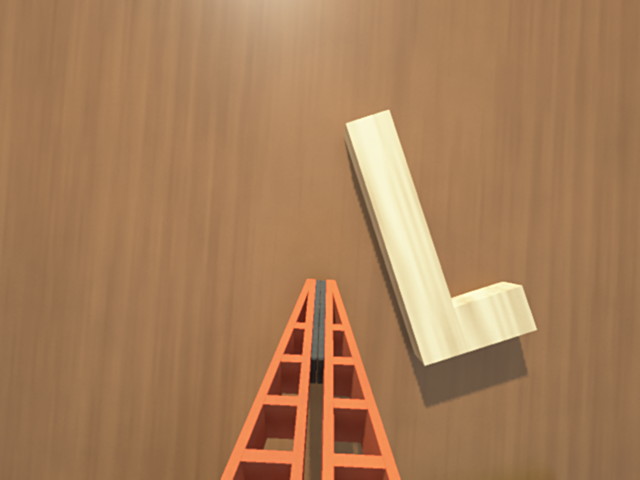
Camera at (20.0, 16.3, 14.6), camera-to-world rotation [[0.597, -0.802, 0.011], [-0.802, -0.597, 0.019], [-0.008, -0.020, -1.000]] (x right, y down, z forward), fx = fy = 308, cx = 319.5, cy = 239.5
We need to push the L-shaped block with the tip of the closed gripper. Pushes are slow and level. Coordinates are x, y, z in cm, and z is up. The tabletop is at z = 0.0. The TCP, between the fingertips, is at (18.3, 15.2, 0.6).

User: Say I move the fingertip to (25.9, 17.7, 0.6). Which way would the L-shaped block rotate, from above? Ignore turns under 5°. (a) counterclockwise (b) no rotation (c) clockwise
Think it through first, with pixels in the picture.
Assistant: The push goes from (320, 292) to (375, 124).
In the picture, it goes mostly up.
The center of mass is at (420, 253).
The push's line passes left of the center of mass.
Pushing up, left of the center of mass, turns it clockwise.
Answer: c

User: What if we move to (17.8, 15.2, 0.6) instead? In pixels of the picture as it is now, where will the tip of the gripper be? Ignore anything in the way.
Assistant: (314, 300)
